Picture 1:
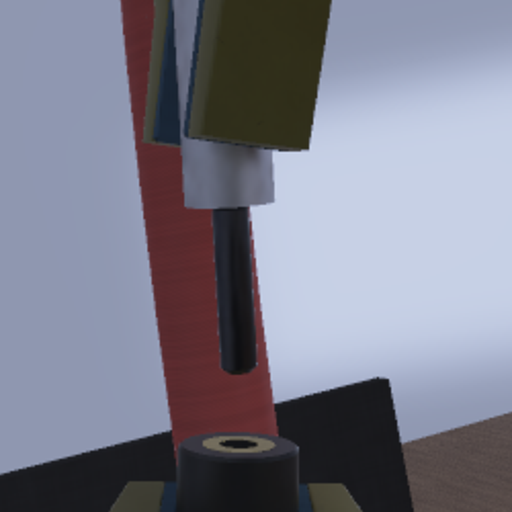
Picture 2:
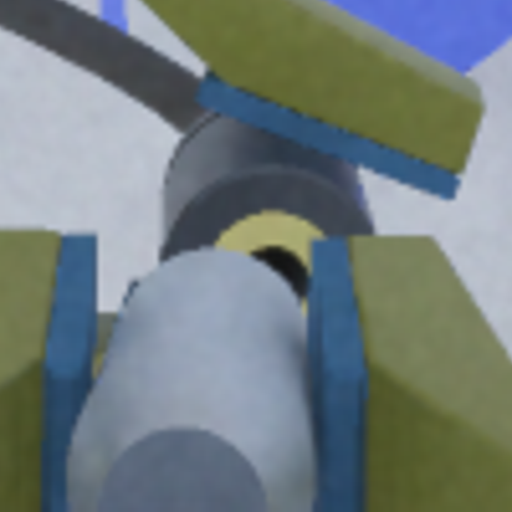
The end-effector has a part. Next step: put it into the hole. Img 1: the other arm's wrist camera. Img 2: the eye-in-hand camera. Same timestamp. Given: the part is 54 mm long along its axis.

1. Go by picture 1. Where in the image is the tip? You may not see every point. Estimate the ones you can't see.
(239, 371)

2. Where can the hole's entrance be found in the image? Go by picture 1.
(238, 444)

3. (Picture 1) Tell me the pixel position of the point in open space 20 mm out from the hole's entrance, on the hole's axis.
(242, 260)

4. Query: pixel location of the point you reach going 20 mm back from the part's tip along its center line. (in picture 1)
(228, 185)

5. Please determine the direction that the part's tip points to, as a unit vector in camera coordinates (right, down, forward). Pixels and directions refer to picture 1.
[0.06, 1.00, -0.01]

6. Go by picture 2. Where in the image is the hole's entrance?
(272, 283)

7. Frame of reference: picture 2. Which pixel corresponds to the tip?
(222, 297)

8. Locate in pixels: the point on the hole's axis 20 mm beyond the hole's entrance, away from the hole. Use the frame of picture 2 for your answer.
(285, 380)

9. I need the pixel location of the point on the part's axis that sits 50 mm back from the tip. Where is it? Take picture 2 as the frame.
(187, 495)

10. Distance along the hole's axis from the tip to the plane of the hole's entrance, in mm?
8.4 mm

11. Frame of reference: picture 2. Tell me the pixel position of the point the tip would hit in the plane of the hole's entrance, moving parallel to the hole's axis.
(220, 260)

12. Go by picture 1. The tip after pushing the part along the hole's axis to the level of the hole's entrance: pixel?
(237, 451)

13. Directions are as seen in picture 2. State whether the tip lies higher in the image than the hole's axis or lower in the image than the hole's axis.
higher

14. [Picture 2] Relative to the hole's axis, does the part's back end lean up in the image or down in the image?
up

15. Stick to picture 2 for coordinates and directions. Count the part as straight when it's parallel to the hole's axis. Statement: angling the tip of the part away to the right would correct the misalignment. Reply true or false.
false

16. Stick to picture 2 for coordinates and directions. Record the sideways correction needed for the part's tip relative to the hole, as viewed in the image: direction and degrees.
Left, 2°
